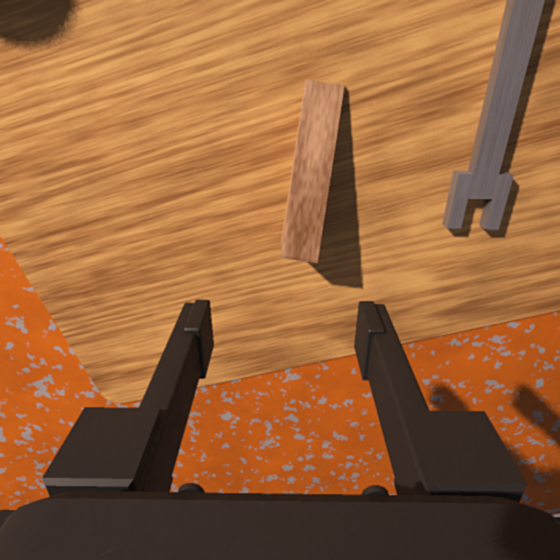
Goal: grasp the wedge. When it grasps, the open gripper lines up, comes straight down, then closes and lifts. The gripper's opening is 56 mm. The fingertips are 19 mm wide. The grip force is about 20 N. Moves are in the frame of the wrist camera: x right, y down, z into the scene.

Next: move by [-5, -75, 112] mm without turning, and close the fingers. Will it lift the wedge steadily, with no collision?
No.

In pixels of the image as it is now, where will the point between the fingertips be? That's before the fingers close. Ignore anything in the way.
[275, 193]

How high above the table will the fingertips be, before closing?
10 mm

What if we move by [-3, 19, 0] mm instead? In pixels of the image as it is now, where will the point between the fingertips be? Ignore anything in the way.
[277, 373]

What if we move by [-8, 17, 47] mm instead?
[266, 348]

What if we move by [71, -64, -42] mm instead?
[535, 117]

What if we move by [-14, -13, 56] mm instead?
[257, 288]

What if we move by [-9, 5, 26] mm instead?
[263, 328]

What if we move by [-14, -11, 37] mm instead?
[253, 291]

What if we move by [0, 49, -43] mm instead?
[285, 513]

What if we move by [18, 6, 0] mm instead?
[330, 339]
